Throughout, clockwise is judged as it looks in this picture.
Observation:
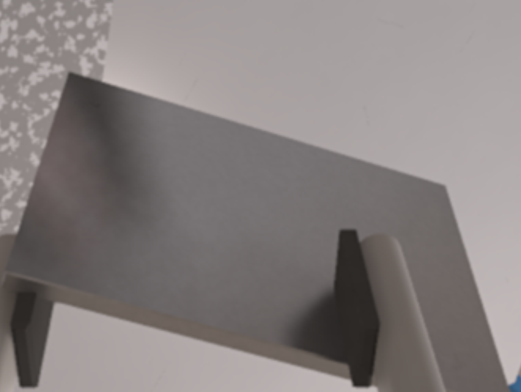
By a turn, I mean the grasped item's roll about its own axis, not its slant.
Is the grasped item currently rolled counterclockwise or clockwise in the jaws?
clockwise
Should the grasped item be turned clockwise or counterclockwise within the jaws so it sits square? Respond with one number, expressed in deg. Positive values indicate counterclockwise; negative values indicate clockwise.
18
